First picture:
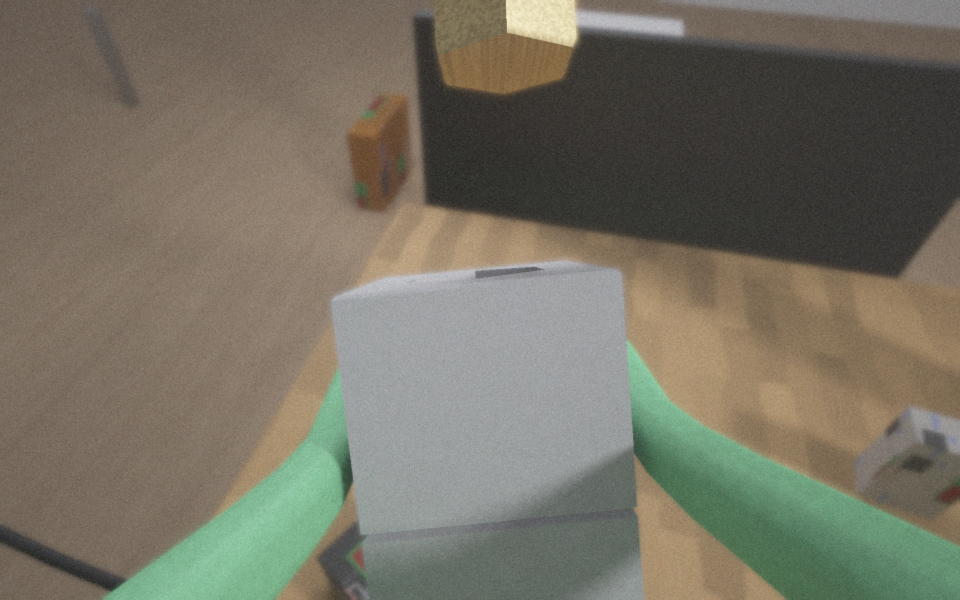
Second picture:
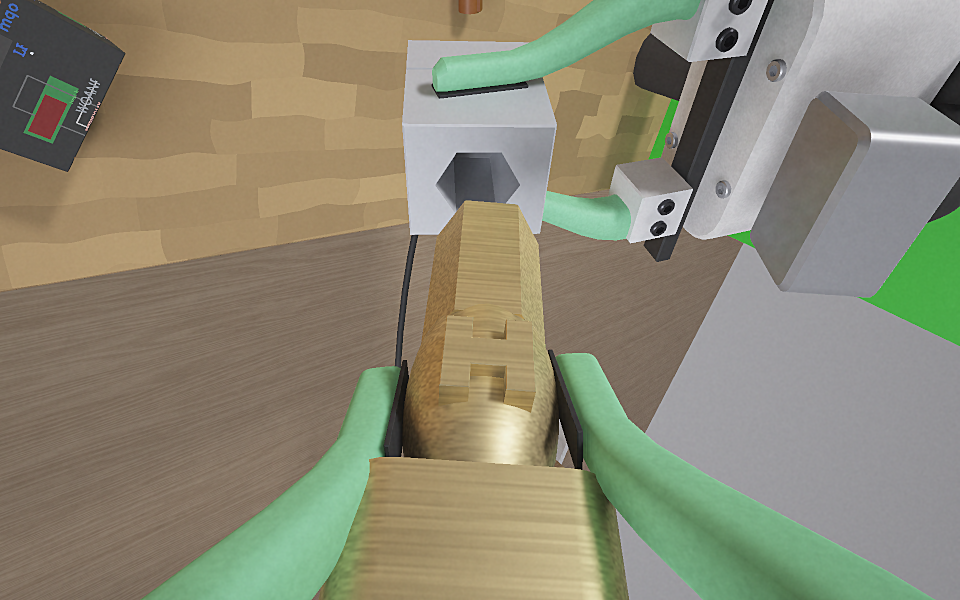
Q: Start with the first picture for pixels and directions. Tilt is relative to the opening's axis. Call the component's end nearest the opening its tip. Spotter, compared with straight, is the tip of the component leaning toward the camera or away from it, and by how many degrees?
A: Toward the camera, 6°
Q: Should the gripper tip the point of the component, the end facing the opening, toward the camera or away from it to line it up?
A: Away from it
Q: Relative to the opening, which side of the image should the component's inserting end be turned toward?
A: Right
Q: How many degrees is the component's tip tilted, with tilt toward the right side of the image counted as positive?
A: -2°
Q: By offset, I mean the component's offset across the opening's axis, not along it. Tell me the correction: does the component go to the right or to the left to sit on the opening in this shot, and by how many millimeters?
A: To the left, 6 millimeters
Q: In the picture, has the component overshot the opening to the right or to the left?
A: It has overshot to the right.
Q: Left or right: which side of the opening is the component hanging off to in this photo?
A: right
